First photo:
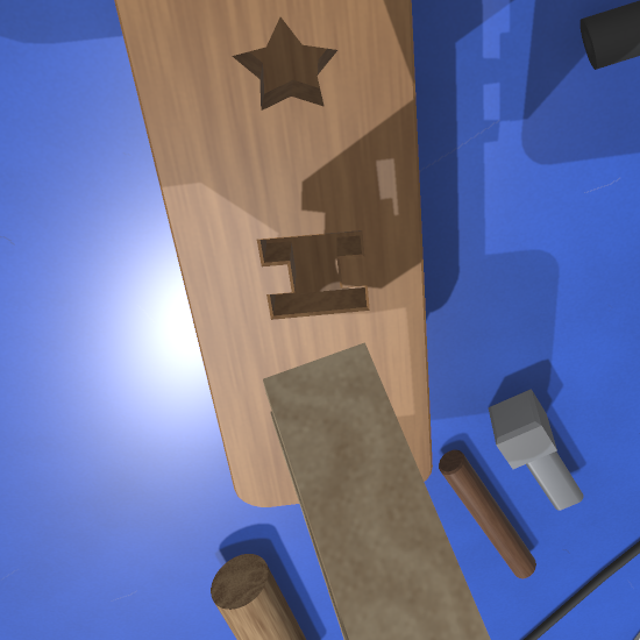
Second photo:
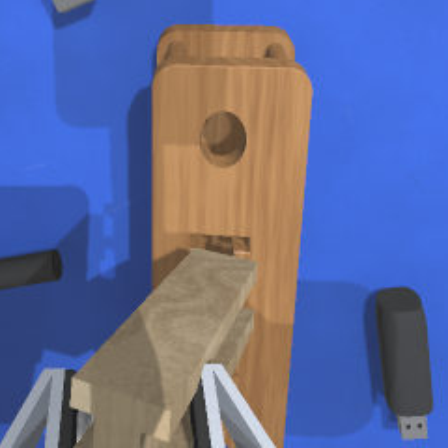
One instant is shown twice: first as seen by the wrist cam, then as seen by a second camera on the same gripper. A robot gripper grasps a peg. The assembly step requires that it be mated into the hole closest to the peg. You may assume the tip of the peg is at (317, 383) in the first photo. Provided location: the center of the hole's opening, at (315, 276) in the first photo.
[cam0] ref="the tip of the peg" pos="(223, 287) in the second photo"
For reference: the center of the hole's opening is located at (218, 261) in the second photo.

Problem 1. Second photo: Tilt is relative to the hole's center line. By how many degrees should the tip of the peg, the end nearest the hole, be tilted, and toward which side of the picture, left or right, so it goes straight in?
16° to the left
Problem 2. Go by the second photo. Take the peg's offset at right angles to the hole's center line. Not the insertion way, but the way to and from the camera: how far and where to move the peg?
7.2 mm farther from the camera
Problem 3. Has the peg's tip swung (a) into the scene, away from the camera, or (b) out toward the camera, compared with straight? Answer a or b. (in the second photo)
a
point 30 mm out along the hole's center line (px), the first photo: (310, 415)
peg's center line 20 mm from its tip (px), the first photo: (364, 510)
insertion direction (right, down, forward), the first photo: [-0.14, -0.52, 0.84]
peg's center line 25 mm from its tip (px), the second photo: (192, 334)
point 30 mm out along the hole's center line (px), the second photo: (225, 359)
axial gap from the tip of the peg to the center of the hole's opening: 16.9 mm
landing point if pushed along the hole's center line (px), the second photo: (219, 238)
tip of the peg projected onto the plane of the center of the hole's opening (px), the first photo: (319, 310)
